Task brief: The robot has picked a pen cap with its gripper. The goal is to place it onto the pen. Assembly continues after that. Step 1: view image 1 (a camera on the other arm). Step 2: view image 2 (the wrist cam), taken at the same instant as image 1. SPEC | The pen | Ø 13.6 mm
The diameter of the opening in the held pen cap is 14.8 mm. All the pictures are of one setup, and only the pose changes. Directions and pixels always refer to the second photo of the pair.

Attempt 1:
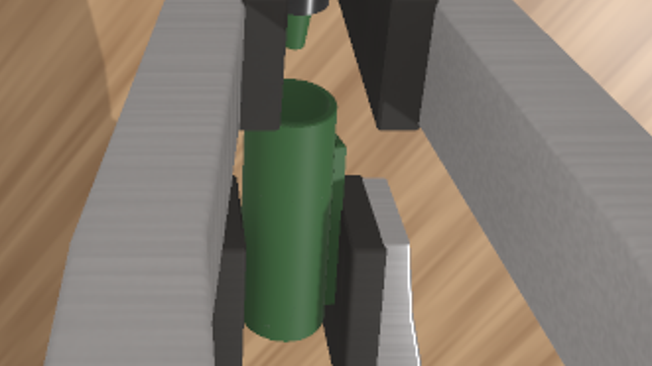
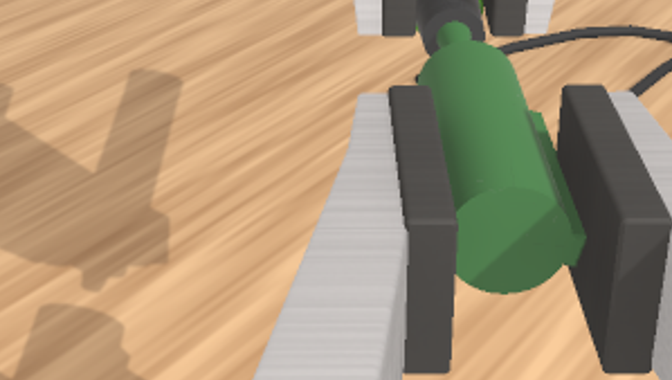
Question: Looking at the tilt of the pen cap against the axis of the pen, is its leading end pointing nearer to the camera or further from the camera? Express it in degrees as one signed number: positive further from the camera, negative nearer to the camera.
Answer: 0
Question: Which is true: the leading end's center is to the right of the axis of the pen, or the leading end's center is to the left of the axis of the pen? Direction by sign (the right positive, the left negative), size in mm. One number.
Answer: 0.0
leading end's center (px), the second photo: (466, 85)
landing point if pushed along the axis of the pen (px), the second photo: (459, 57)

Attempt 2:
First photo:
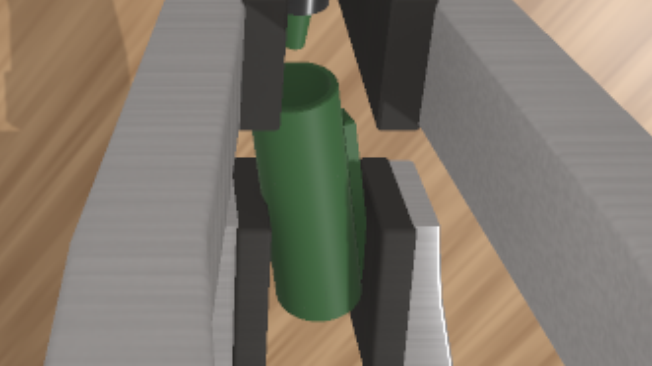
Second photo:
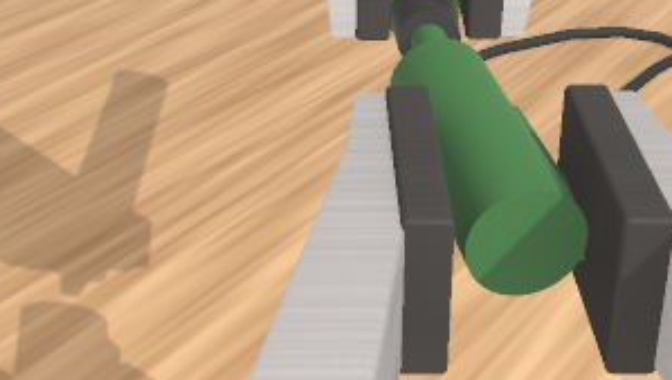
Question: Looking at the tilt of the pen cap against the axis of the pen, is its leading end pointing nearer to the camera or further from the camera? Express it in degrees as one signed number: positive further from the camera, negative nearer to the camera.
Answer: -4
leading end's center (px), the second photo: (437, 83)
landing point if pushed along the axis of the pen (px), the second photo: (433, 62)

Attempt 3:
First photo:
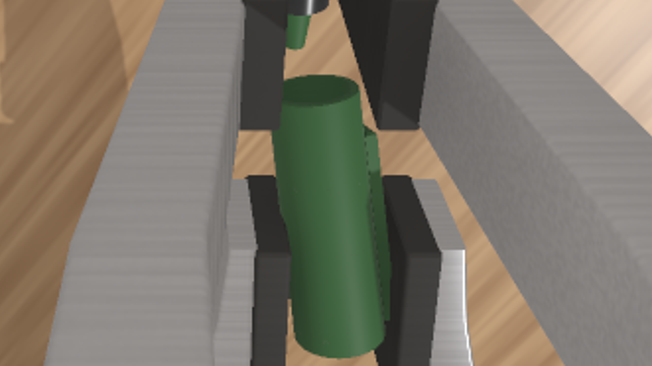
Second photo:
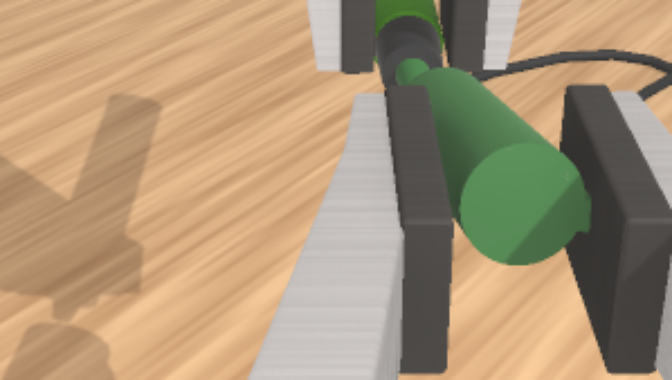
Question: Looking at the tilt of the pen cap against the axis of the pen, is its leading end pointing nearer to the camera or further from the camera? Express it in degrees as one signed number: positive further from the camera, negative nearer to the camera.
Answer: +10
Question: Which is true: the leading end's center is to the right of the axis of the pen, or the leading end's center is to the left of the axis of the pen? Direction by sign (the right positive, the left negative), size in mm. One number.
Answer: +4.0
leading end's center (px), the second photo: (442, 115)
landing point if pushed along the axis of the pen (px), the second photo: (437, 92)
